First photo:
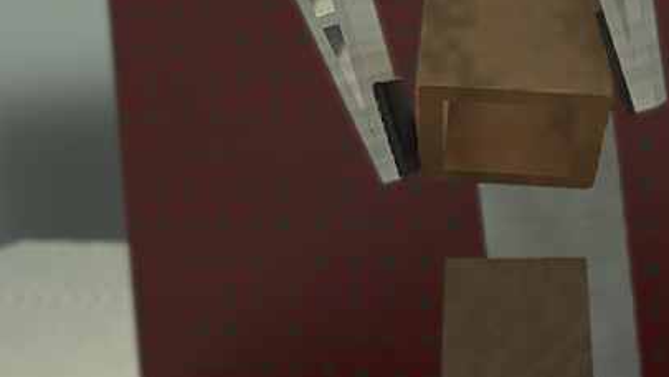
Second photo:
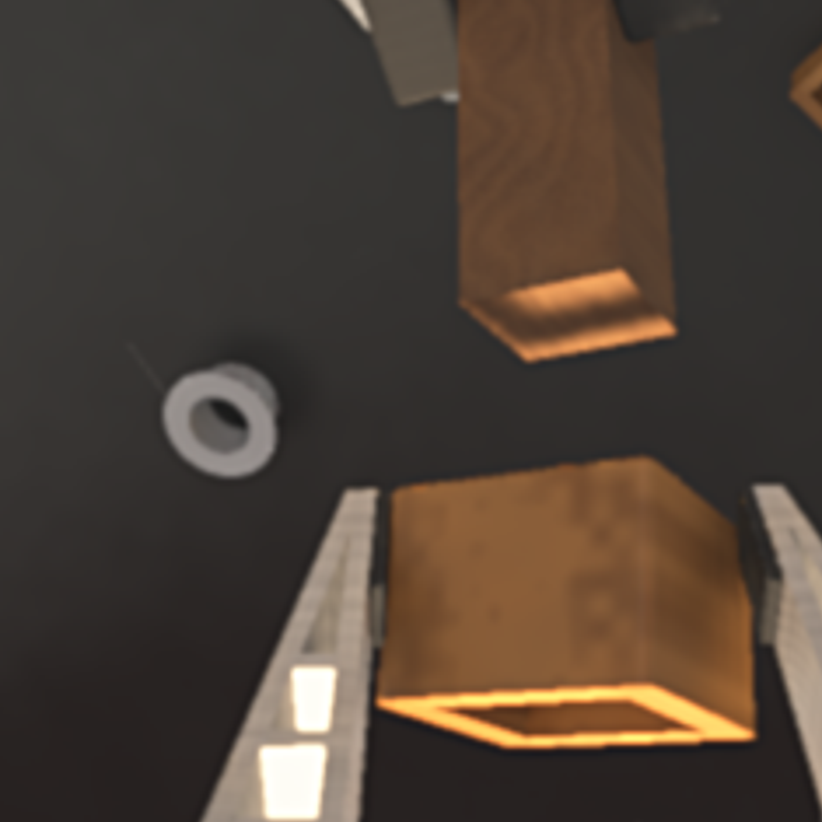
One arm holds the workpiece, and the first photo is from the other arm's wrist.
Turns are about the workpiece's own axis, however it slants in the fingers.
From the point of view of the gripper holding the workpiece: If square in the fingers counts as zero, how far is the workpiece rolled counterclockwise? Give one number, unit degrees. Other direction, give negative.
+29.1
